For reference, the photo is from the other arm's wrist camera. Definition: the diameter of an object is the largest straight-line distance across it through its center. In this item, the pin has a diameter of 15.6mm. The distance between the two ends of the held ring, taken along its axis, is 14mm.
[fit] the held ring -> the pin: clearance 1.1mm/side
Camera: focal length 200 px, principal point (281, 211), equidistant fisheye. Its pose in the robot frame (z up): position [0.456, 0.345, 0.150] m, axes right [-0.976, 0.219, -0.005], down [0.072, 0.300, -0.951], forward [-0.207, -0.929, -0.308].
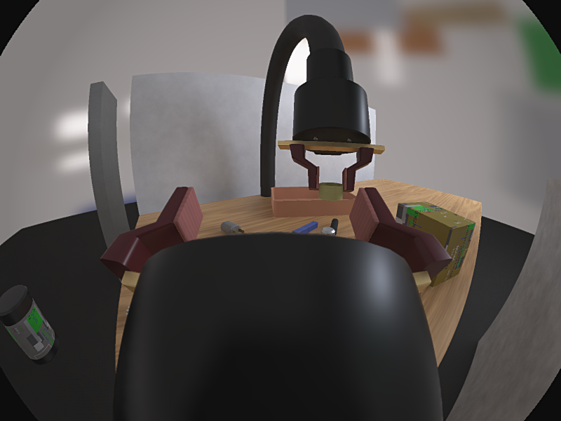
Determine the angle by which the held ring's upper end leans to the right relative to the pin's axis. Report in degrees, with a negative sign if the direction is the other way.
0
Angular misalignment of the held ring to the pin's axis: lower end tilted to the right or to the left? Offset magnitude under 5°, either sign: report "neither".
neither
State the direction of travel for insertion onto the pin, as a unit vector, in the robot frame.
[0.00, 0.00, -1.00]
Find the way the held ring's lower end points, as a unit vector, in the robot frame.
[0.00, 0.00, -1.00]
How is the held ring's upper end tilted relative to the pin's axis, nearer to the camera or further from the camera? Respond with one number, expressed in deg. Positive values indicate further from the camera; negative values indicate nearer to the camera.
0
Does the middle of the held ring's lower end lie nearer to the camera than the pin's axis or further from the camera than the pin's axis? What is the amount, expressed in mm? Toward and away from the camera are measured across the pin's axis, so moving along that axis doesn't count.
Can't tell exactly from this view: somewhere between 6.0 mm nearer and 6.0 mm further. I'd look again from closer, or from another side.
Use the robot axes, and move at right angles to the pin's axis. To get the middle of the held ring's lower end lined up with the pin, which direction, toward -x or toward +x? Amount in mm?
+x, 0.4 mm
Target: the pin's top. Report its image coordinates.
(328, 229)
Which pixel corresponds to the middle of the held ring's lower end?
(330, 198)
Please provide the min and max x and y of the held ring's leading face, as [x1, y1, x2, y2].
[318, 195, 342, 201]
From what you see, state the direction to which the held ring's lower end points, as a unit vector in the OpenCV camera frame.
[0.01, 0.95, 0.31]
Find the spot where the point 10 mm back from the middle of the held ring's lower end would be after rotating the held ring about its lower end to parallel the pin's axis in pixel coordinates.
(331, 188)
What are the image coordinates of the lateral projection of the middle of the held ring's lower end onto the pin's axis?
(330, 198)
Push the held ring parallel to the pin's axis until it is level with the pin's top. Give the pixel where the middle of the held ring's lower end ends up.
(328, 228)
